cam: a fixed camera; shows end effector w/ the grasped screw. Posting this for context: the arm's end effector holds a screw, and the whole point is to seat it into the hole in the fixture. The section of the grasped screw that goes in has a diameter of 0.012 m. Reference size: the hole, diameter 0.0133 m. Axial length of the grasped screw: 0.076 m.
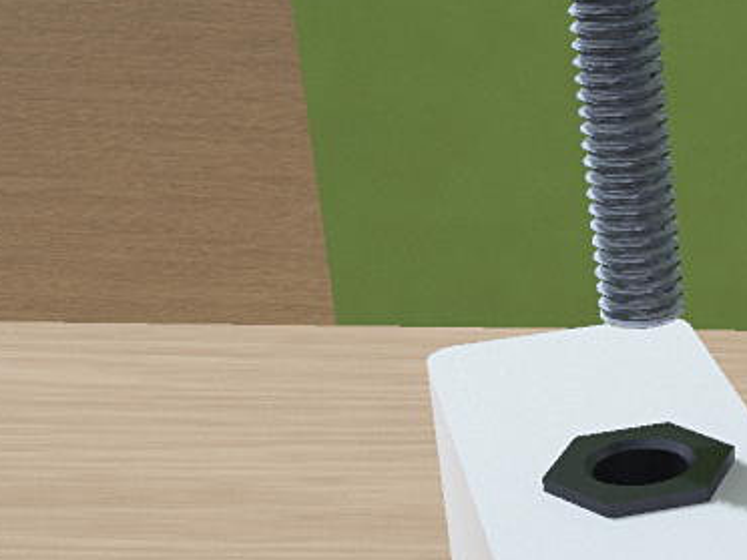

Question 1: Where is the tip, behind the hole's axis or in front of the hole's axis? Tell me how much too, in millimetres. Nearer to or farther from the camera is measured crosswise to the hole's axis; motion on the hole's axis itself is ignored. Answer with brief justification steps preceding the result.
Tip at (642, 314), hole at (639, 461)
Gap along the axis ≈ 20.2 mm
Pushed straight in, it lands at (653, 448)
Its miss has a component of 12.1 px away from the viewer
Scale that way ≈ 2.99 px/mm
Offset = 12.1 / 2.99 = 4.0 mm
So: Behind, 4.0 mm
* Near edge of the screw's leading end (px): (644, 329)
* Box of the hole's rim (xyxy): [591, 441, 687, 482]
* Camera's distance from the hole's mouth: 28.7 cm
